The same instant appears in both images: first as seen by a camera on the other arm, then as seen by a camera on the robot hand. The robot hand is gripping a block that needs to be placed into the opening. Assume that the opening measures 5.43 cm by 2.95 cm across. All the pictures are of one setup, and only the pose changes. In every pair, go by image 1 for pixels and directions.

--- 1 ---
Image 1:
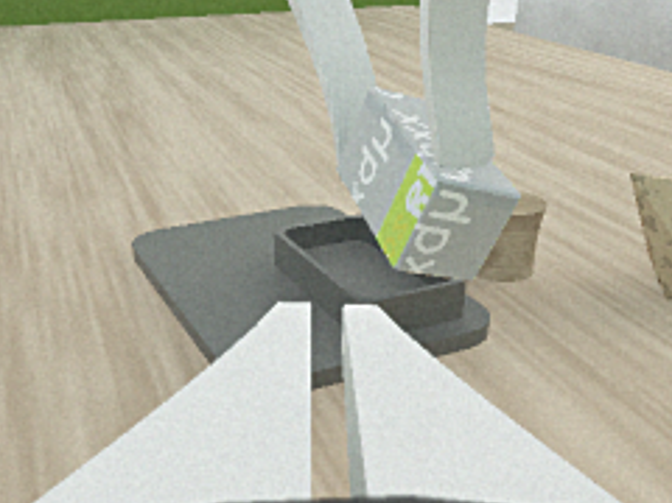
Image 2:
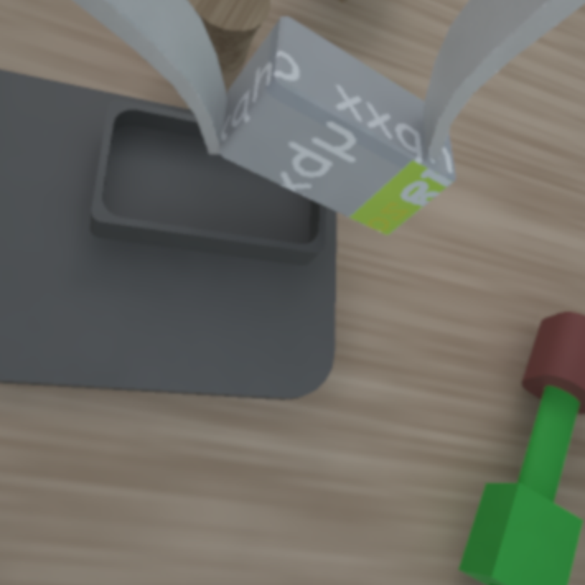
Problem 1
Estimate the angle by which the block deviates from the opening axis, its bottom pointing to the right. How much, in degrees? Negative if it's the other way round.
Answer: -21
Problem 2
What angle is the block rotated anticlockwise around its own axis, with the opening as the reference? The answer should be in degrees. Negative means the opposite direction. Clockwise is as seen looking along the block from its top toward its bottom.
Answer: -8
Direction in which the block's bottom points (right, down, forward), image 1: [-0.34, 0.76, 0.56]

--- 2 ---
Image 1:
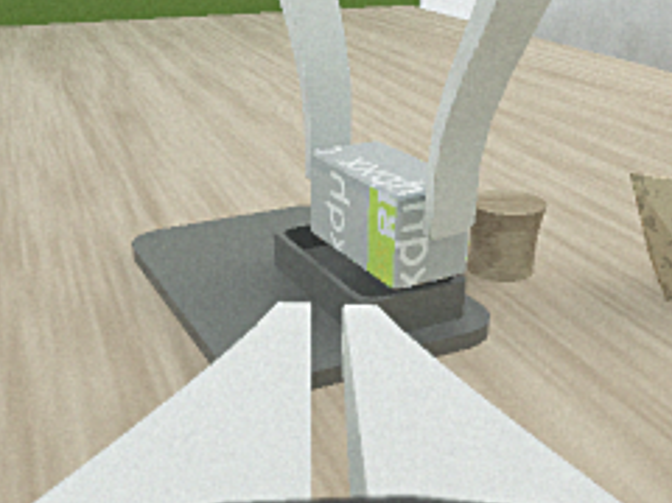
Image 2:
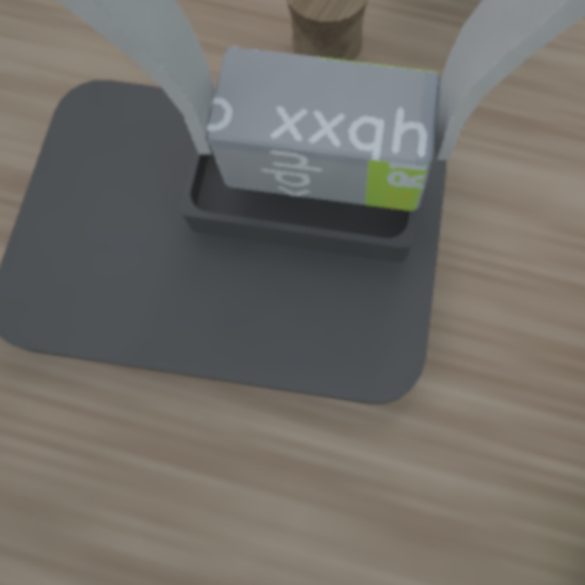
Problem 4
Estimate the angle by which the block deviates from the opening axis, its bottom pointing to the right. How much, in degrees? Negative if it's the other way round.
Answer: 0
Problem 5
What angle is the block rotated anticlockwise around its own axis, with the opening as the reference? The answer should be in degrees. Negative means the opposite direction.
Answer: 1
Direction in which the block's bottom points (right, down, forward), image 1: [0.01, 0.88, 0.47]

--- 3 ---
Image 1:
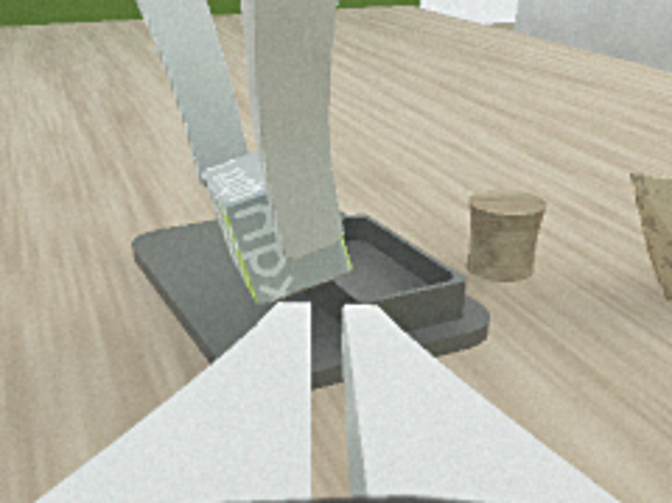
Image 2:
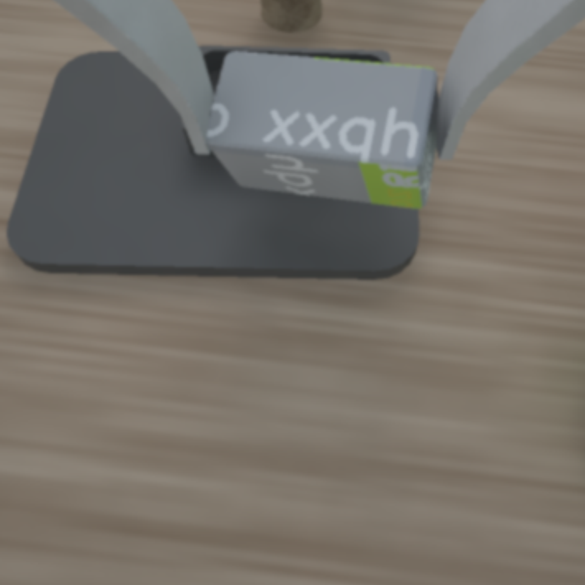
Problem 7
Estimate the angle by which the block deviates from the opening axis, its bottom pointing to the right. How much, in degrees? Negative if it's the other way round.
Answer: 16
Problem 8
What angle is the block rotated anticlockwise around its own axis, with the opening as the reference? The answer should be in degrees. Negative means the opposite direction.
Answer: -12
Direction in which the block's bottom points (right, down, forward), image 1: [0.29, 0.87, 0.40]

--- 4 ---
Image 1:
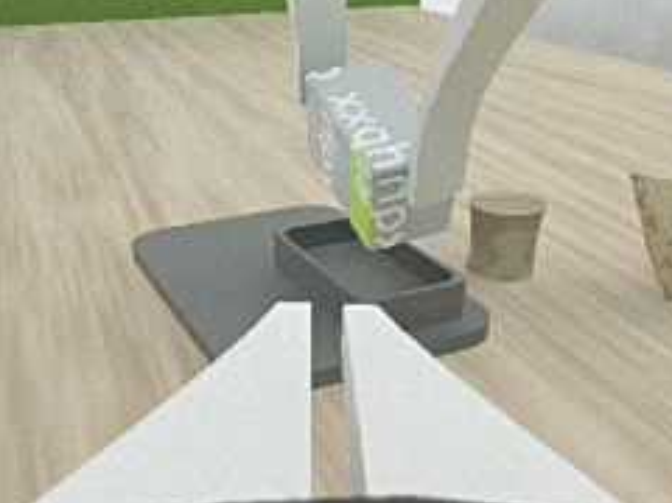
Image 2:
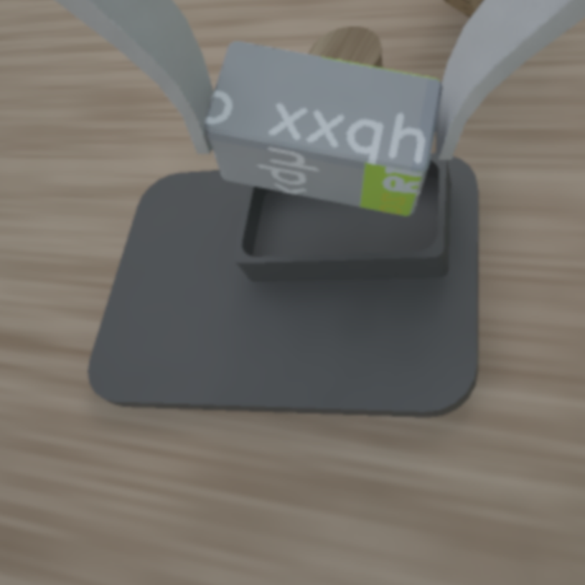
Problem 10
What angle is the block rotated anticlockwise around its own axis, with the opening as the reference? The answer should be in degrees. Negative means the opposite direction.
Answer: -7
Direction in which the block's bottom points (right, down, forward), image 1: [0.03, 0.67, 0.74]

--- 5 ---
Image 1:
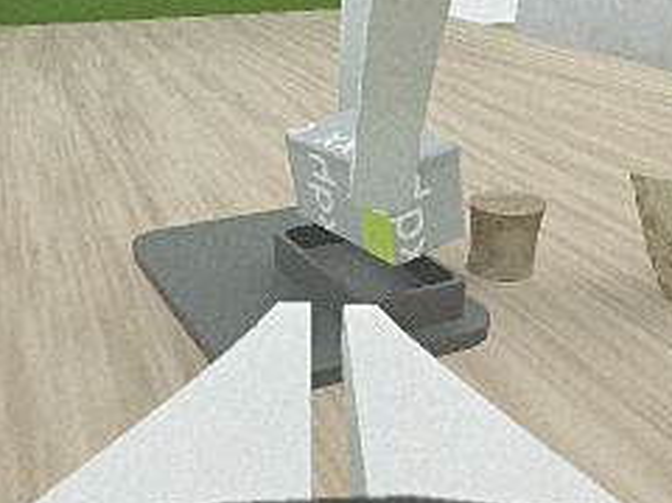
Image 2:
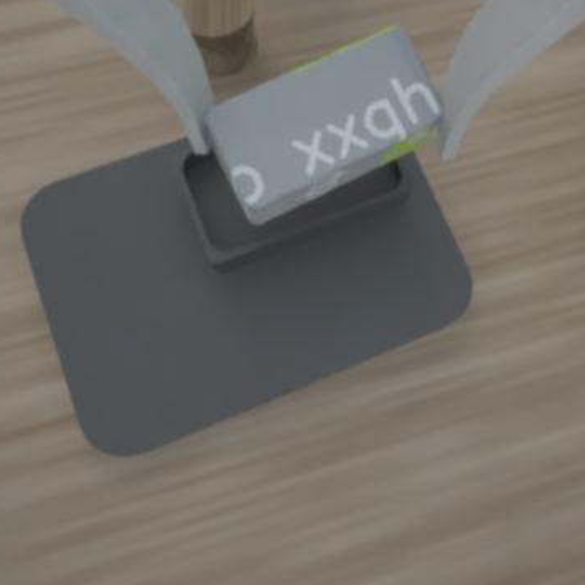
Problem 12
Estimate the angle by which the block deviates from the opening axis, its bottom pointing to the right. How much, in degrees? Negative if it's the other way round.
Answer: 9
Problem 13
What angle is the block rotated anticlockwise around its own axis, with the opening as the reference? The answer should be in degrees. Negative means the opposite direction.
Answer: 6
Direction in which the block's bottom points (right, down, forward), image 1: [0.16, 0.83, 0.53]
